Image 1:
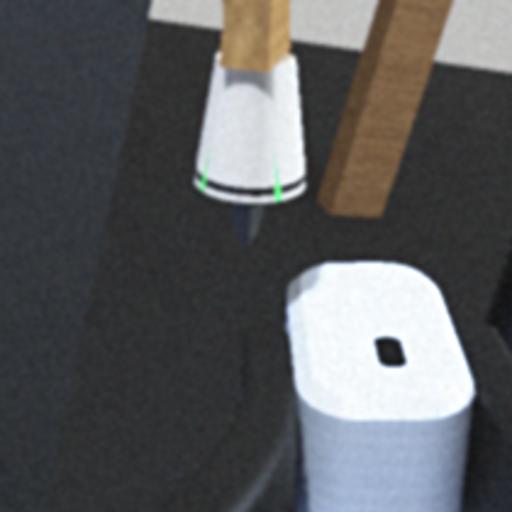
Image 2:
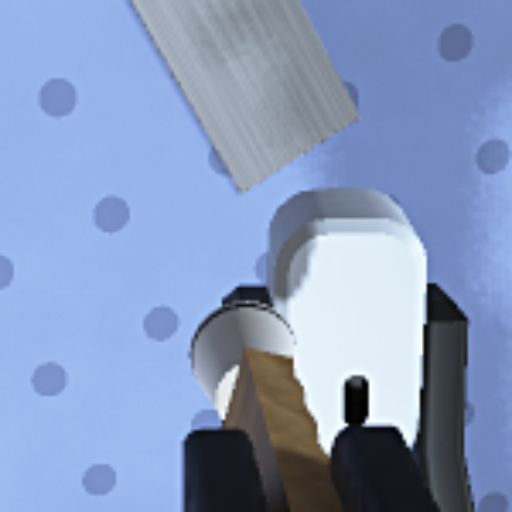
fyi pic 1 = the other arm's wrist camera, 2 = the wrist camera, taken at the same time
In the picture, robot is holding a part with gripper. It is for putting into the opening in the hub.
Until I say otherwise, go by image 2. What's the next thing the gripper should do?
Swing the part's back end 3° to the left, pivoting on its tip. Roll it 14° anticlockwise, as seen from its back end. Move the part 11.3 mm to the right and 14.4 mm away from the viewer. Then push it straight in.

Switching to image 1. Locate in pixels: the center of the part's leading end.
[247, 238]

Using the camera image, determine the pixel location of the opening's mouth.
[390, 351]

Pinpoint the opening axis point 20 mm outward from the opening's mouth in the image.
[402, 165]

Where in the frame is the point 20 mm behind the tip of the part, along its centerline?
[255, 55]

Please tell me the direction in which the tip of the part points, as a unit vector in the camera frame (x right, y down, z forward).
[-0.04, 0.90, 0.44]

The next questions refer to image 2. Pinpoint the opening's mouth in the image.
[355, 401]

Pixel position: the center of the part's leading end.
[237, 333]

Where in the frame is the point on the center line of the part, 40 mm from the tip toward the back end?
[279, 484]

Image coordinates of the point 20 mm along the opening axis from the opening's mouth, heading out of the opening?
[378, 470]

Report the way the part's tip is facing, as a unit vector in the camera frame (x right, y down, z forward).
[0.00, -0.36, 0.93]

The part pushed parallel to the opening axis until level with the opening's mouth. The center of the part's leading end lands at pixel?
[234, 312]

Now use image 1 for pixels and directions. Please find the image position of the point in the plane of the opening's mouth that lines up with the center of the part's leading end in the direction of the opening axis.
[247, 300]
